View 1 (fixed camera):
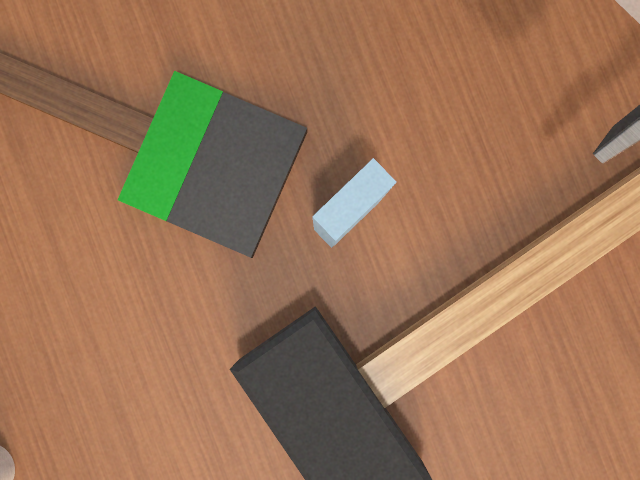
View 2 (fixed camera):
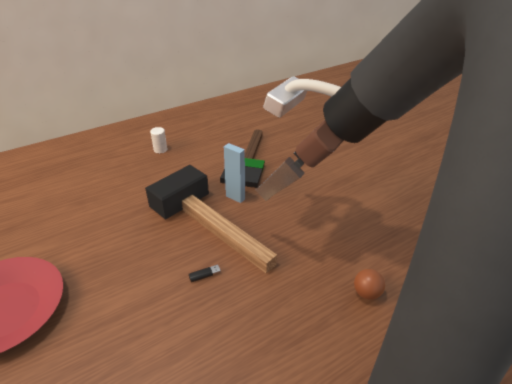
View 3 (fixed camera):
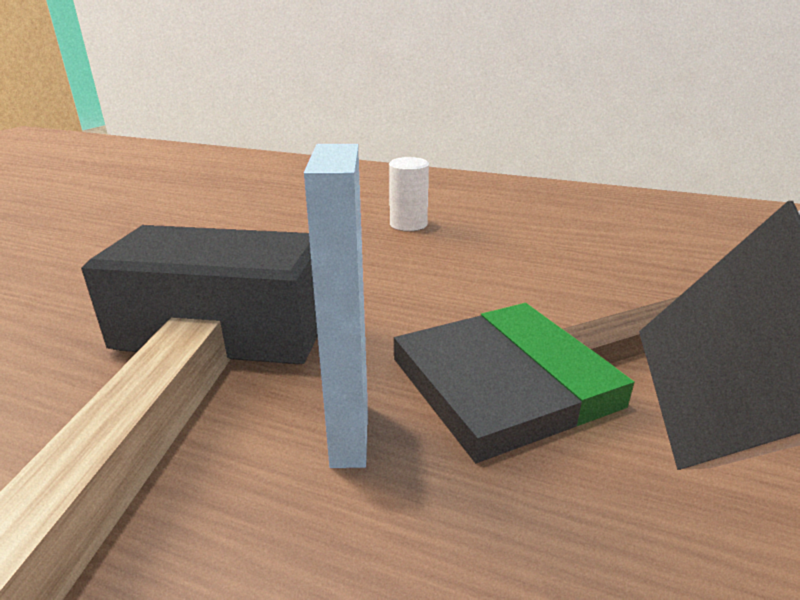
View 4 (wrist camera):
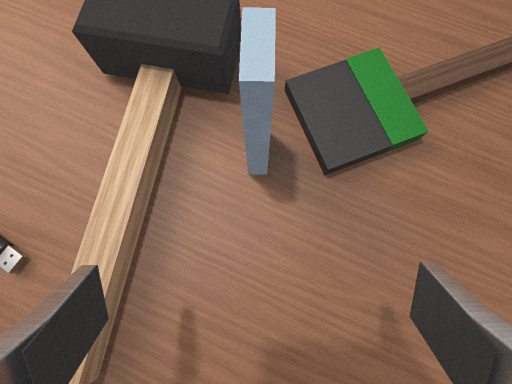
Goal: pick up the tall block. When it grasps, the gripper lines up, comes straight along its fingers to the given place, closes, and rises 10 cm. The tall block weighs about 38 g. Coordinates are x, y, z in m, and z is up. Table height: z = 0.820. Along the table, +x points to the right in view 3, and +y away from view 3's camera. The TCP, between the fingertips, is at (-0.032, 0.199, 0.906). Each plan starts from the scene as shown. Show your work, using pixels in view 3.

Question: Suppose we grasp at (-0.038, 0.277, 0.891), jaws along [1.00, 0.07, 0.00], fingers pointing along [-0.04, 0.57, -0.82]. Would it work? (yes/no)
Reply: Open fingertips: (144, 281) and (511, 270)
Their height above the table: 0.071 m
Way in: clear.
The fingers overlap it by 0.028 m from their tips.
Width at the pads: 0.013 m
Once gripped, the pads press on it head-on.
Weight: about 38 g
Center of mass: (342, 315)
The pads can hold that.
Answer: yes

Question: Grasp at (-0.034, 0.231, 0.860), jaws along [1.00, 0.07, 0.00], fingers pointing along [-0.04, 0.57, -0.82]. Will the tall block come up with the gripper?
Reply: Open fingertips: (112, 482) and (551, 458)
Their height above the table: 0.040 m
Way in: clear.
Between the pads: nothing. They close 0.037 m to the side of it.
Answer: No

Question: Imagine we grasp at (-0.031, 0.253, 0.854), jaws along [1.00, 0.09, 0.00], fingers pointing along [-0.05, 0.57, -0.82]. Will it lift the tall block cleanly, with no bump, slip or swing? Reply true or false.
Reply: Open fingertips: (166, 438) and (539, 416)
Their height above the table: 0.034 m
Way in: clear.
Between the pads: nothing. They close 0.010 m to the side of it.
Answer: false

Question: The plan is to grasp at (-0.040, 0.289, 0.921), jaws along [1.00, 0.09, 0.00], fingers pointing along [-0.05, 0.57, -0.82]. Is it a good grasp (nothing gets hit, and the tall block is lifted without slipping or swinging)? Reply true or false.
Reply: Open fingertips: (130, 166) and (507, 157)
Their height above the table: 0.101 m
Way in: clear.
The fingers overlap it by 0.010 m from their tips.
Width at the pads: 0.013 m
Once gripped, the pads press on it head-on.
Weight: about 38 g
Center of mass: (342, 315)
The pads can hold that.
Answer: true

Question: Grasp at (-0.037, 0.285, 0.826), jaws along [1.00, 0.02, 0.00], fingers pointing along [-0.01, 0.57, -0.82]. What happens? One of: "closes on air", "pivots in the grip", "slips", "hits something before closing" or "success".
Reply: Open fingertips: (203, 426) and (496, 423)
Their height above the table: 0.006 m
Way in: a finger hits the paintbrush at (503, 429).
Answer: hits something before closing
